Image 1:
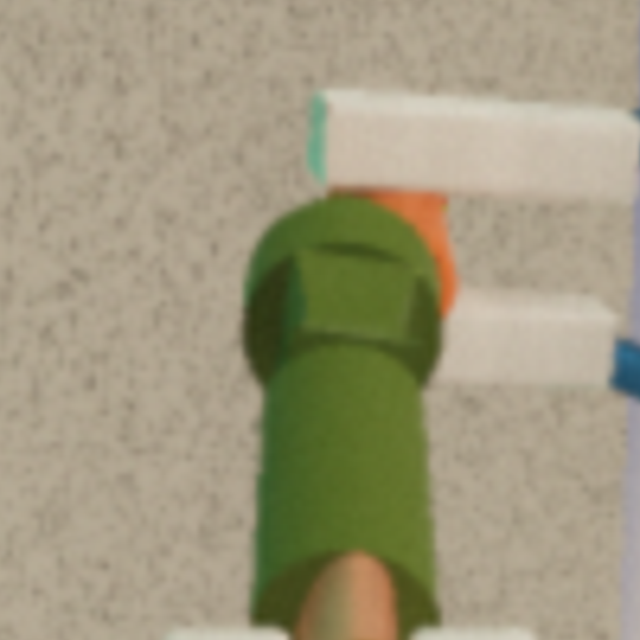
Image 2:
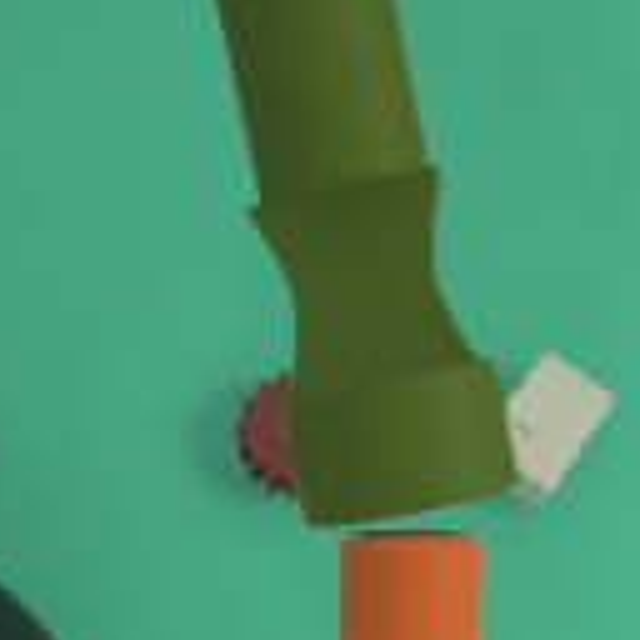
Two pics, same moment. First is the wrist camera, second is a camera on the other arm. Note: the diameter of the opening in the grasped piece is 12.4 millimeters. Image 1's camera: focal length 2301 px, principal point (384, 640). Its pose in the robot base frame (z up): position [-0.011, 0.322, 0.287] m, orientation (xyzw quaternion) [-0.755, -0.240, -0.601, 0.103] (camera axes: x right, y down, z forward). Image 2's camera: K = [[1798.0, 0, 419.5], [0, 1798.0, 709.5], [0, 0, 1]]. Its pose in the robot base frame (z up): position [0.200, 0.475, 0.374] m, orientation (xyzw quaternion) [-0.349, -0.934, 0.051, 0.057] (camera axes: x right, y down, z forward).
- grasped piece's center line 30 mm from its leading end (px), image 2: (339, 158)
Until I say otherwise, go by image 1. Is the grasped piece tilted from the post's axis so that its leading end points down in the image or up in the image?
up
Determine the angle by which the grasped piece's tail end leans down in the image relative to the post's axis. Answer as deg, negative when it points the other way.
13
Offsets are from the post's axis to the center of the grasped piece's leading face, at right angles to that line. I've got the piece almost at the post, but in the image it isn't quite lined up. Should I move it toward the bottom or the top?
bottom
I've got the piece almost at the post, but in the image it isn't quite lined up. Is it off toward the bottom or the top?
top
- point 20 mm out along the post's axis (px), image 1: (401, 336)
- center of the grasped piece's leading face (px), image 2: (413, 504)
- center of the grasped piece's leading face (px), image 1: (342, 286)
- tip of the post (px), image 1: (397, 288)
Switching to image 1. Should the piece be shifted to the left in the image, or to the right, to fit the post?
It should be shifted to the right.
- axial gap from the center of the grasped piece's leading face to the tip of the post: 2.2 mm
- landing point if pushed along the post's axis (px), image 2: (412, 529)
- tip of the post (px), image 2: (411, 533)
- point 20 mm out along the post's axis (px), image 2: (413, 294)
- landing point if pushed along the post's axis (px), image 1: (342, 281)
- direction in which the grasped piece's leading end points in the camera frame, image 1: [-0.02, -0.56, 0.83]
